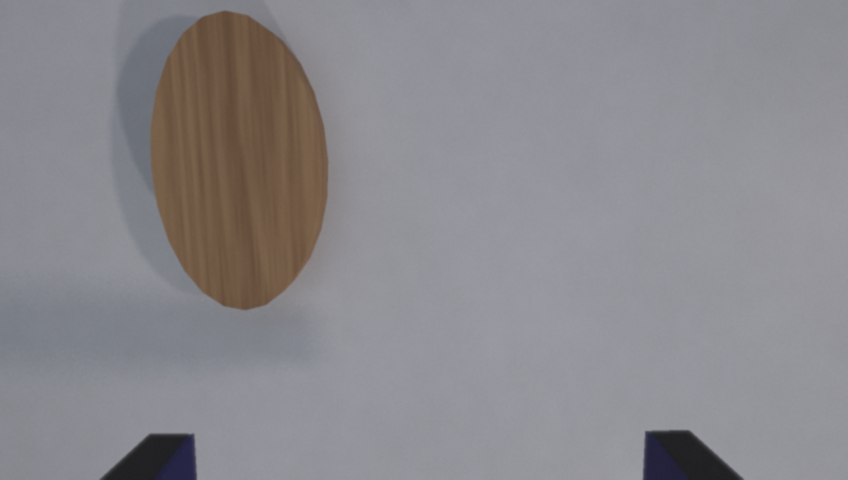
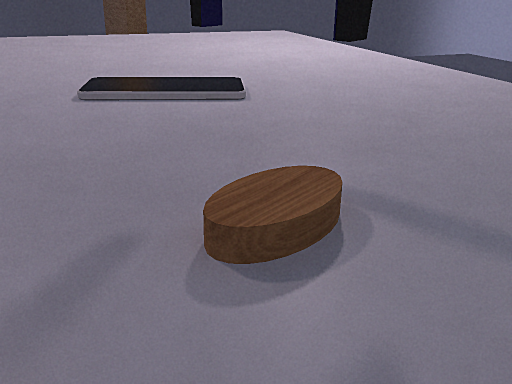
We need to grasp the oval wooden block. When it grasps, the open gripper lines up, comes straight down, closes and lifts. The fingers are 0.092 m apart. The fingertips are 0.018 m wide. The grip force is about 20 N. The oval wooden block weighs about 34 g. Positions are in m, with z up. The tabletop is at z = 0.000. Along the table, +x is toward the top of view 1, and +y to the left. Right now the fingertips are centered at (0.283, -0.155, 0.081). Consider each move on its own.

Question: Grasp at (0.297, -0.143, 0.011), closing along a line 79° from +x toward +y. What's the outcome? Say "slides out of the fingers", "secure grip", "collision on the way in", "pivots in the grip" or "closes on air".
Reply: collision on the way in

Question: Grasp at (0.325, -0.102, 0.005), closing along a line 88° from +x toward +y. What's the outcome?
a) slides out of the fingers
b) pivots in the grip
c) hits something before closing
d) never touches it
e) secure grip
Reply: e

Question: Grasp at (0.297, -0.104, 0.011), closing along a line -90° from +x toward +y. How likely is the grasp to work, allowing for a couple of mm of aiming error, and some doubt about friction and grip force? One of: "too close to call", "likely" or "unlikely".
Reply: unlikely

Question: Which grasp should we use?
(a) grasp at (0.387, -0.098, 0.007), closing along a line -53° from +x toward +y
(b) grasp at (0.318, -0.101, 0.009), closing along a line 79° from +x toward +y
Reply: (b)

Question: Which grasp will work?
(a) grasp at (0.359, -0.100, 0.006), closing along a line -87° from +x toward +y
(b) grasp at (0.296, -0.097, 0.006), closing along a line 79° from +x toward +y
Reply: (a)

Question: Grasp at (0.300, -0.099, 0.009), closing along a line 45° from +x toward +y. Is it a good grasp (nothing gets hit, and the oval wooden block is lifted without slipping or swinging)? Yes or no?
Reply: No
